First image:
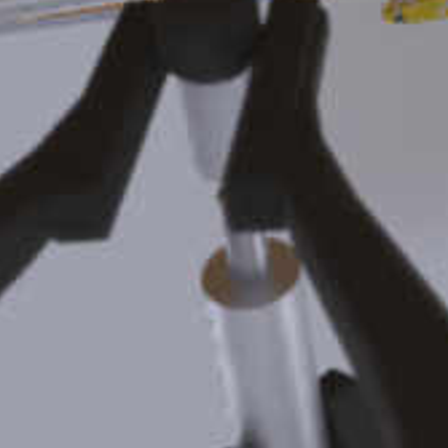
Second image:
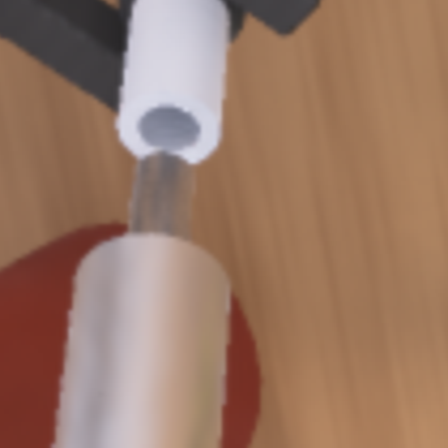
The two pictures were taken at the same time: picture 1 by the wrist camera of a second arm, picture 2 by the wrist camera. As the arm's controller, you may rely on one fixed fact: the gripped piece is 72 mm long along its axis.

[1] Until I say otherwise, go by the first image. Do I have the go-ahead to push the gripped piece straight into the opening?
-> Yes. It's lined up and straight, so guide it straight in.
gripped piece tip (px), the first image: [237, 191]
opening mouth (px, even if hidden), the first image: [230, 158]
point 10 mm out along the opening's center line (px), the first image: [241, 219]
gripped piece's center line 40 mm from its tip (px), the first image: [275, 409]
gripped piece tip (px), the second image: [164, 172]
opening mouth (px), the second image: [169, 129]
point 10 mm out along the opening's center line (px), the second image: [160, 210]
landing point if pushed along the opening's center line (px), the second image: [169, 128]
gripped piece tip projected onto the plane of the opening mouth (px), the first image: [231, 158]

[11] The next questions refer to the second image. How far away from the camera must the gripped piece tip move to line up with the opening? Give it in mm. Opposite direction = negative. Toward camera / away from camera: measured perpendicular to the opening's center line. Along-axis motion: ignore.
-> 0
